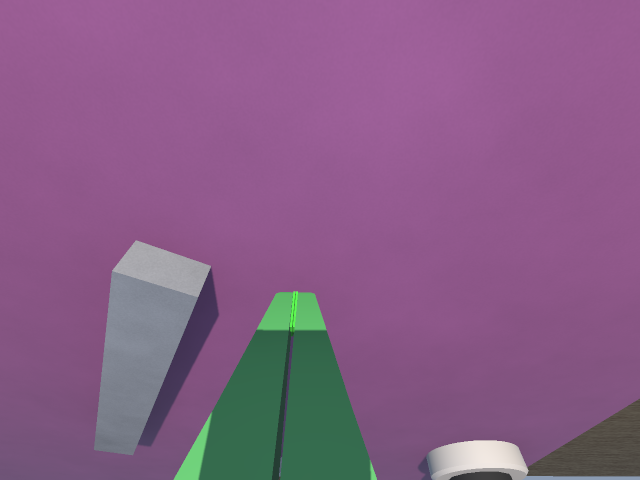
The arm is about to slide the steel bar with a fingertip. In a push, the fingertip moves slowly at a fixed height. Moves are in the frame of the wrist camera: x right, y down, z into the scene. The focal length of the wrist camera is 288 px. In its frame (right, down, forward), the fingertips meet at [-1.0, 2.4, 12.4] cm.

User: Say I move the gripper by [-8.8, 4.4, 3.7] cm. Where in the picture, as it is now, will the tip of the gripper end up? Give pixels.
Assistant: [145, 361]

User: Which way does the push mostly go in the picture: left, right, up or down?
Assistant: left

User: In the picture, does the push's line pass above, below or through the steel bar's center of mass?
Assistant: Above it

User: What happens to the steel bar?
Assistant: It slides, and turns counterclockwise by about 10° (seen from above).
